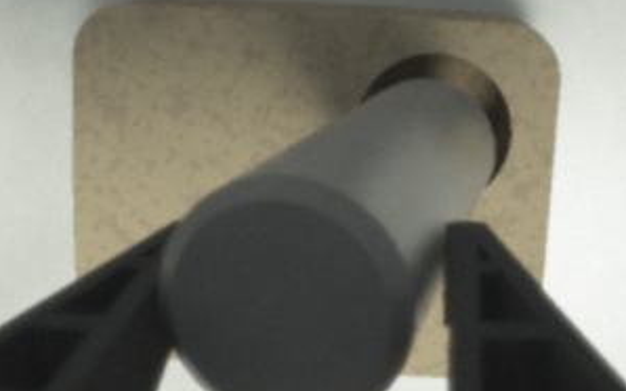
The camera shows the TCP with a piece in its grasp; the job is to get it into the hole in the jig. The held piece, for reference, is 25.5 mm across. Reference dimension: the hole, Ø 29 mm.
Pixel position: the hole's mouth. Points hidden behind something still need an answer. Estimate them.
(433, 131)

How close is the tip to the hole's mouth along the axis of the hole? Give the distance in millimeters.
Can't tell exactly from nearly end-on: probably 0 to 19 mm. A side view would settle it.

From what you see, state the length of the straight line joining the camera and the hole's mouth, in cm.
19.1 cm

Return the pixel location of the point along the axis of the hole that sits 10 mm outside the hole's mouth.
(434, 141)

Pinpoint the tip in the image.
(425, 148)

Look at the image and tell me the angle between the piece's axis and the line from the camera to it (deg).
13

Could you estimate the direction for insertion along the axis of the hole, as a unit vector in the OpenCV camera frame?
[-0.04, -0.18, 0.98]

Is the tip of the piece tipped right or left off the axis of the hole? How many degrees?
8° right

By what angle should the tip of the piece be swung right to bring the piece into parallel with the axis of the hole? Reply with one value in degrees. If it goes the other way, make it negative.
-8

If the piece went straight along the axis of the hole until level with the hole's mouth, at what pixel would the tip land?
(425, 143)

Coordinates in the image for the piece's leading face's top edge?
(425, 89)

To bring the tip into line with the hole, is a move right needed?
yes

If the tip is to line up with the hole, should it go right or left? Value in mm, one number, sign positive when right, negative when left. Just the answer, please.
1.5

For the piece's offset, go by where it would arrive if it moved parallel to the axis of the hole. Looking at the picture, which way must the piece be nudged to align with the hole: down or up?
Up

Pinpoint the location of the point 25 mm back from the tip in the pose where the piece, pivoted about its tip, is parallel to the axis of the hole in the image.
(425, 178)

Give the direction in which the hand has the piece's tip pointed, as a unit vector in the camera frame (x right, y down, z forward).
[0.10, -0.15, 0.98]

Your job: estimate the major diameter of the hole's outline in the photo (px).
157

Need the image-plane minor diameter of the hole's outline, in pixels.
153

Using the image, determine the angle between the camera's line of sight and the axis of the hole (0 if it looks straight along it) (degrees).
10

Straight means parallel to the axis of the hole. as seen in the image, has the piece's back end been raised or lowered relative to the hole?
it's been raised.

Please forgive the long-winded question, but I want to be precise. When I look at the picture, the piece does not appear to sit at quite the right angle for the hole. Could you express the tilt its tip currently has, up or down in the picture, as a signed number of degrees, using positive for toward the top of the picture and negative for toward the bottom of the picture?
-2°
